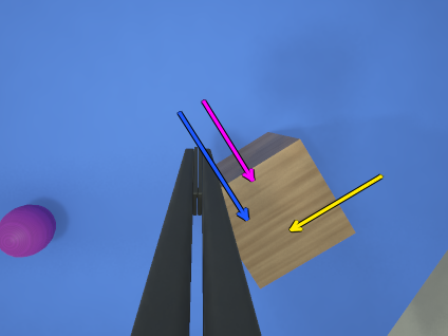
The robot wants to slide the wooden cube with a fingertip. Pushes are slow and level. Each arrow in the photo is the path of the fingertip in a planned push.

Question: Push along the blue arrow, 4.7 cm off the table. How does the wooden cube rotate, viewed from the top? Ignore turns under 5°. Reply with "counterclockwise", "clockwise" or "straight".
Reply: counterclockwise
